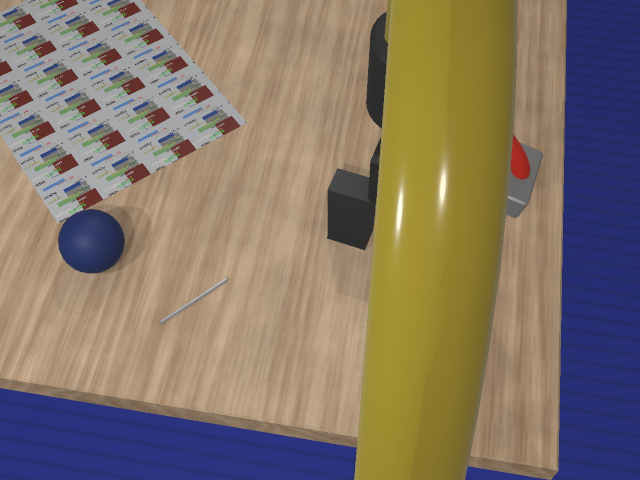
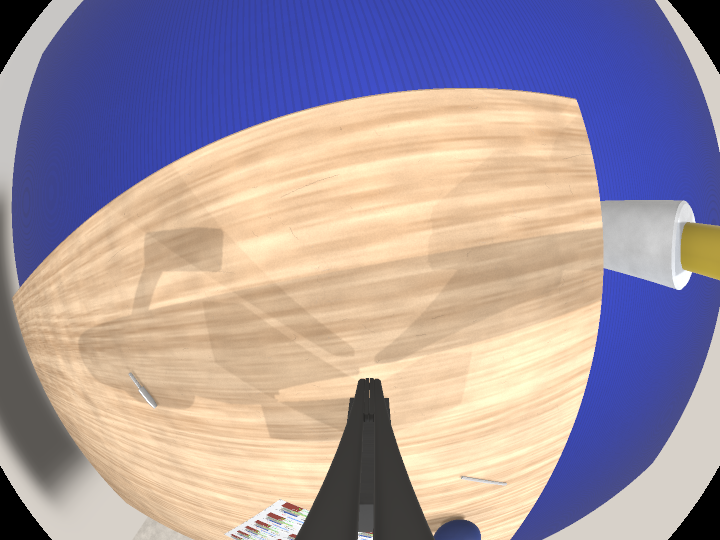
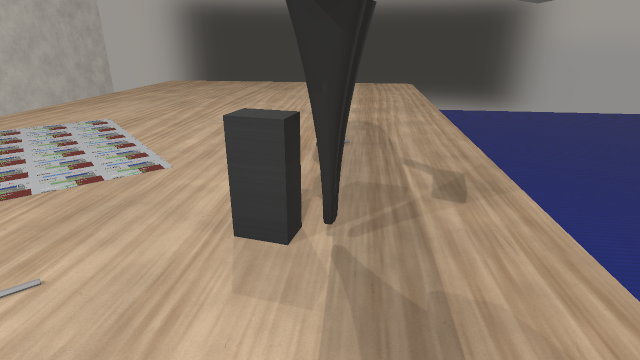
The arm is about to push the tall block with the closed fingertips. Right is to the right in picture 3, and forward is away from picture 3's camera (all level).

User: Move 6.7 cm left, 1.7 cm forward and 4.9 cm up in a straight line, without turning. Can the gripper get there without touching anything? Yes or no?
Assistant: No
